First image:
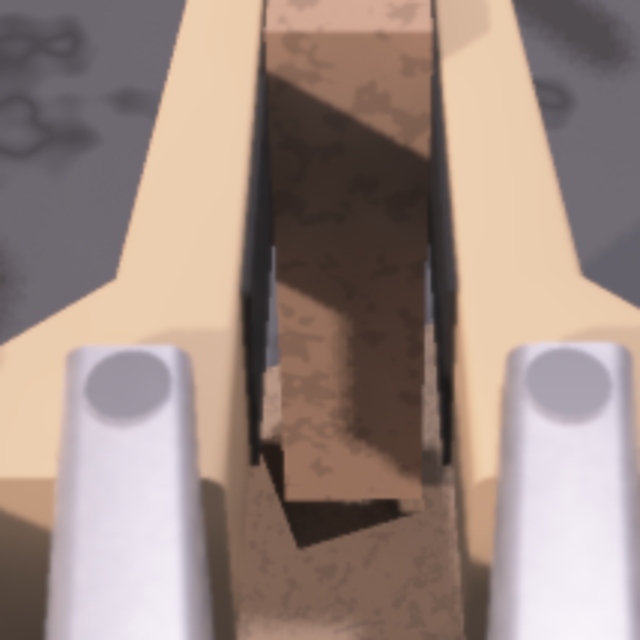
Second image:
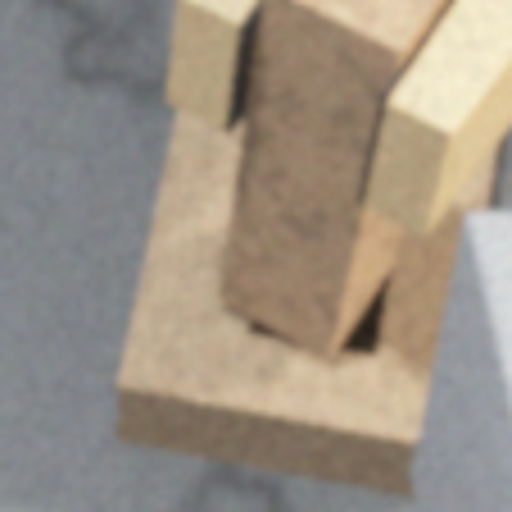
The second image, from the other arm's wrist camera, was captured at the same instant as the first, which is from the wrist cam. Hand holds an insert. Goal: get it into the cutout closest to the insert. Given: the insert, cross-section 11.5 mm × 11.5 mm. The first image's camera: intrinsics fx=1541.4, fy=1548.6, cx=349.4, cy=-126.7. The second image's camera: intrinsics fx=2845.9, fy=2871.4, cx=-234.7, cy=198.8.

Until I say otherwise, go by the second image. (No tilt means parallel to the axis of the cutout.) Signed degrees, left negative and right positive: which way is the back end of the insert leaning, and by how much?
+2°
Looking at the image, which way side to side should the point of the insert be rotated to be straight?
Right
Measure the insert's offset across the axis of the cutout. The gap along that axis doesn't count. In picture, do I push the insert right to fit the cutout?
Yes
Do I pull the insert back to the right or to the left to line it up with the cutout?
right
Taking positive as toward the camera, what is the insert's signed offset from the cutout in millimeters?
+1 mm
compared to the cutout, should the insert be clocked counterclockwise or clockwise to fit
counterclockwise
